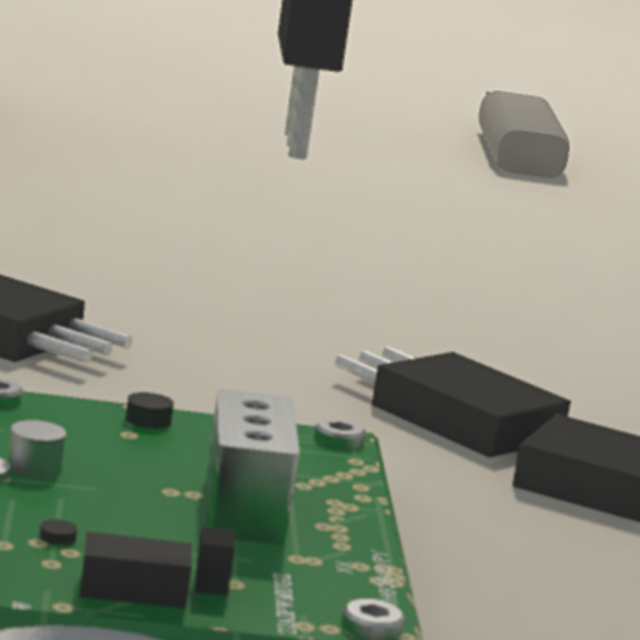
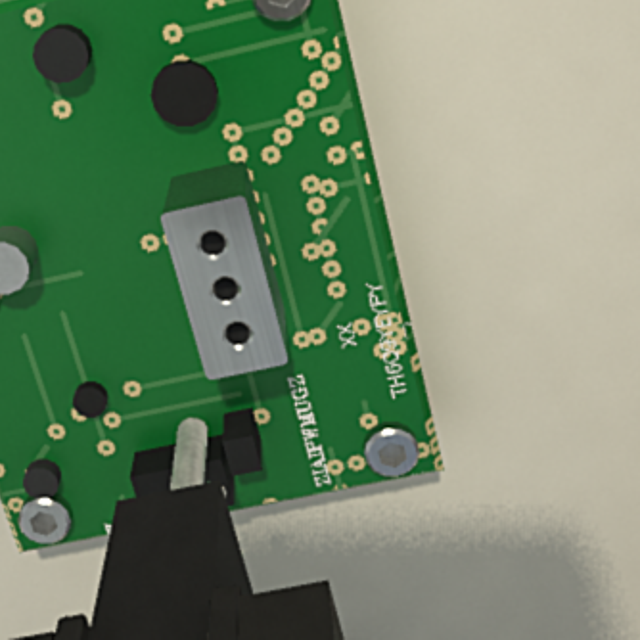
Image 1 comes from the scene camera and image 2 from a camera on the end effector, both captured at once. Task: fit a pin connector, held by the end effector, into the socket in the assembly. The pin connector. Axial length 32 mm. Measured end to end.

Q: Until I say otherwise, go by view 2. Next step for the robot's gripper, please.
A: It's lined up and straight, so slide it straight in.
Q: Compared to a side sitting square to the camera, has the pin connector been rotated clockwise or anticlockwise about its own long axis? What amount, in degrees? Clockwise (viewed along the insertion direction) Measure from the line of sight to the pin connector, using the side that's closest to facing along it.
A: 18° anticlockwise
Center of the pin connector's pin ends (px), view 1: [295, 146]
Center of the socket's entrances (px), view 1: [257, 420]
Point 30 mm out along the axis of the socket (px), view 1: [294, 152]
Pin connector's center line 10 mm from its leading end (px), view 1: [309, 50]
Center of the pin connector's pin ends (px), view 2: [211, 494]
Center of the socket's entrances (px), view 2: [225, 290]
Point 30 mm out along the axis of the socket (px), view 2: [212, 488]
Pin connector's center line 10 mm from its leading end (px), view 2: [204, 608]
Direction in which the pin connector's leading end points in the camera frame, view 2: [0.03, -0.25, 0.97]
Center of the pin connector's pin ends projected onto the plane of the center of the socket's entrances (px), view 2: [225, 290]
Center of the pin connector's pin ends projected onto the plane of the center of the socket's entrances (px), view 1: [256, 420]
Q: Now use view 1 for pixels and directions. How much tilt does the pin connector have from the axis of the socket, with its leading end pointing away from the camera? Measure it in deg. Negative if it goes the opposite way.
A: 0
